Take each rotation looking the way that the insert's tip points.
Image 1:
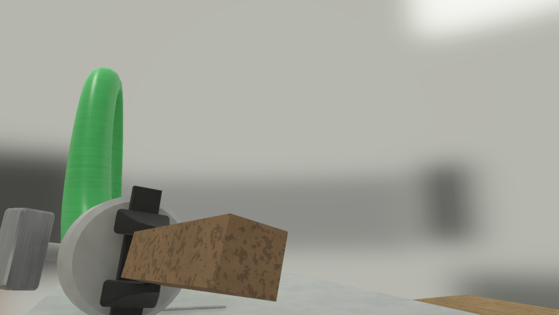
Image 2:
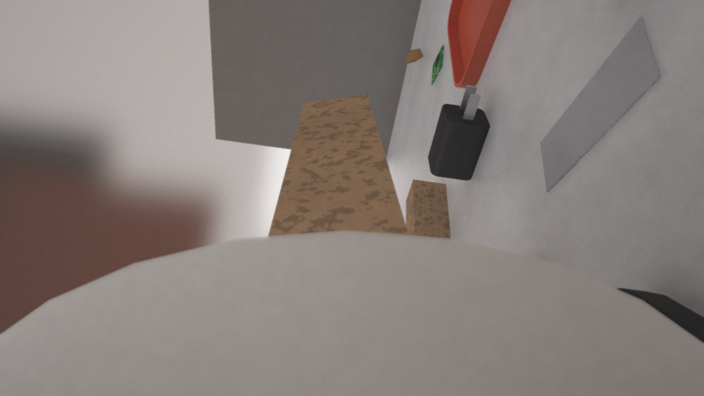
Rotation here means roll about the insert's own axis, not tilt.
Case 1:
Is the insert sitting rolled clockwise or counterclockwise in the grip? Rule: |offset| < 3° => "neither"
Counterclockwise
